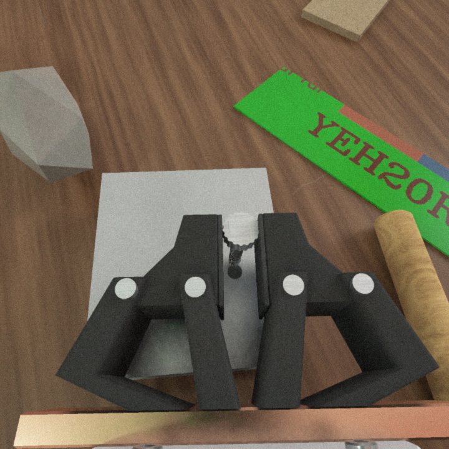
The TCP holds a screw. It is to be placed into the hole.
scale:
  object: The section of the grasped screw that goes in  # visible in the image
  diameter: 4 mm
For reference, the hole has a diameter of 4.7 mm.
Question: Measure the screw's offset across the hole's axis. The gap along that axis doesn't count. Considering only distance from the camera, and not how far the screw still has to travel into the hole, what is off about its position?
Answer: It is too far from the camera

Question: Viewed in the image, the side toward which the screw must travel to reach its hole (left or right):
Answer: Right

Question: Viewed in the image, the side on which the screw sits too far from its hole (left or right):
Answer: Left
